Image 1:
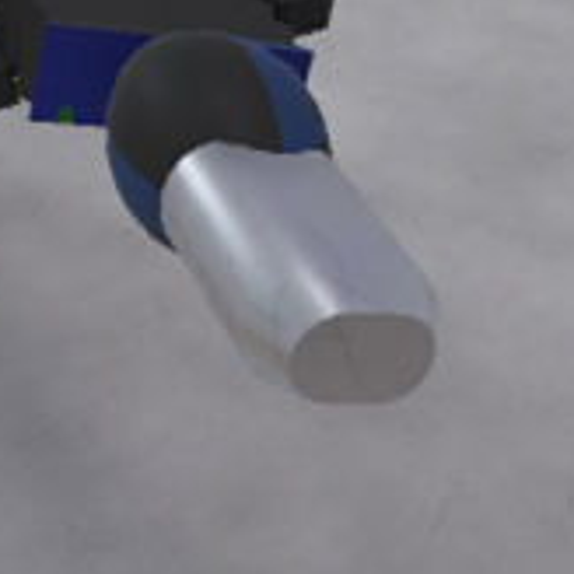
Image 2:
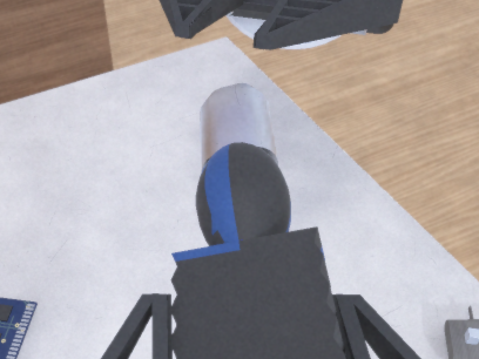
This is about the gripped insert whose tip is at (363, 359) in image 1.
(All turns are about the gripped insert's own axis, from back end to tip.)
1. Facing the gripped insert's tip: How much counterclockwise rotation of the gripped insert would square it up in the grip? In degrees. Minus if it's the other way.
19
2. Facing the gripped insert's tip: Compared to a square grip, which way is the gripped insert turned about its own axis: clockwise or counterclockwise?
Clockwise
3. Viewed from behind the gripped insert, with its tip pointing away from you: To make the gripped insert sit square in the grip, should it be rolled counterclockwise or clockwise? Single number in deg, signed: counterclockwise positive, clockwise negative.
-19
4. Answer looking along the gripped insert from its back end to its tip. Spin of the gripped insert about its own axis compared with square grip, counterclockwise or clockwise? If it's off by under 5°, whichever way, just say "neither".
Counterclockwise
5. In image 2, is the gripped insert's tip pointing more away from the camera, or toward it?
Away
